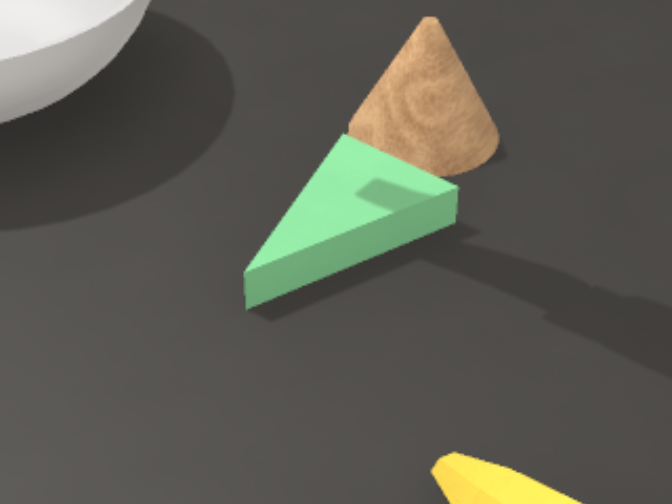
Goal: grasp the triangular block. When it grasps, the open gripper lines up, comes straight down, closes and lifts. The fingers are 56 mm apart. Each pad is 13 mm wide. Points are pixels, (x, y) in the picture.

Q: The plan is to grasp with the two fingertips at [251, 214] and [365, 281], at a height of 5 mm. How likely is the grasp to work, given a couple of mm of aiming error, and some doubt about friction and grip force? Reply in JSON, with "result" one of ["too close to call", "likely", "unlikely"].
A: {"result": "likely"}
